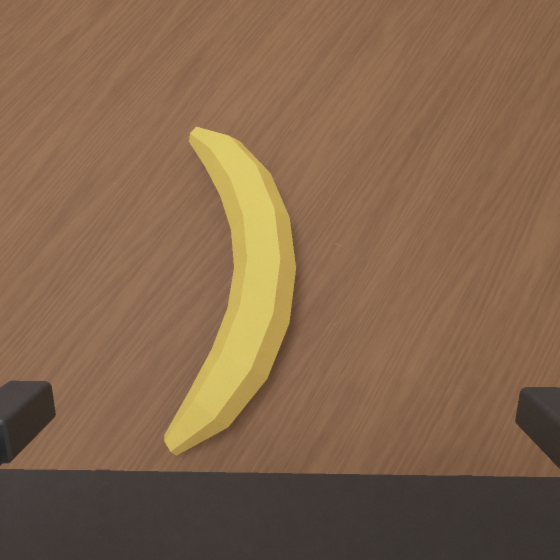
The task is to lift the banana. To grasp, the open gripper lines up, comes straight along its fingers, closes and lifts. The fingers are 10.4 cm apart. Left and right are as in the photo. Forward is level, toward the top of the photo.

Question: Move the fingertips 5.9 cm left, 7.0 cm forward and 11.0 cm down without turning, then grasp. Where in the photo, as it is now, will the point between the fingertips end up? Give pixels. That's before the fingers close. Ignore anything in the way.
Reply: [174, 264]

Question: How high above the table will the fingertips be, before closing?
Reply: 1.2 cm

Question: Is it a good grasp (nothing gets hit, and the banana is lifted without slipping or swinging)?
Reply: No.

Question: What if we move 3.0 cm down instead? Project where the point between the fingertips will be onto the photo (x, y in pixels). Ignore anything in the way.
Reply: [283, 401]
